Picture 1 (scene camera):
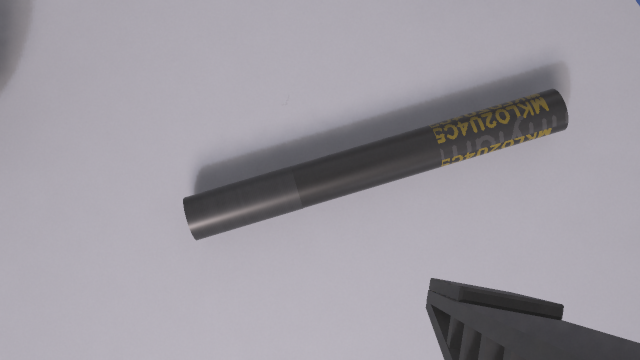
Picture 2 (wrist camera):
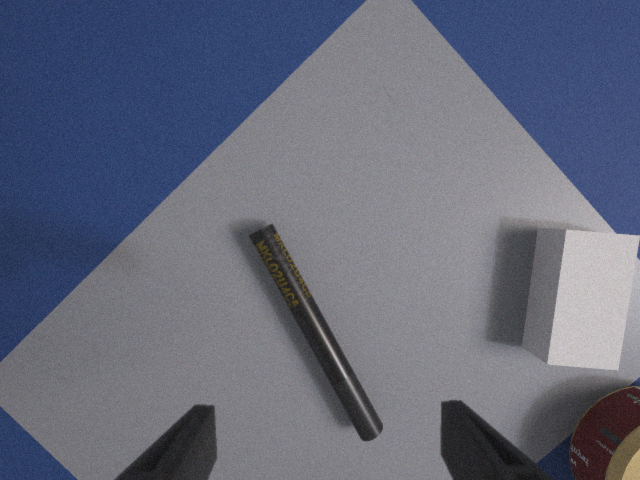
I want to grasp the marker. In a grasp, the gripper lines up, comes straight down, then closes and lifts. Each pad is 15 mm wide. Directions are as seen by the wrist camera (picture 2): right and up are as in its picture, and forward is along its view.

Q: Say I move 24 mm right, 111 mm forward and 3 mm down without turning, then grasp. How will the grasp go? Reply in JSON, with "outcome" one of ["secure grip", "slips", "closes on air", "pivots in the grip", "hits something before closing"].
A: {"outcome": "hits something before closing"}
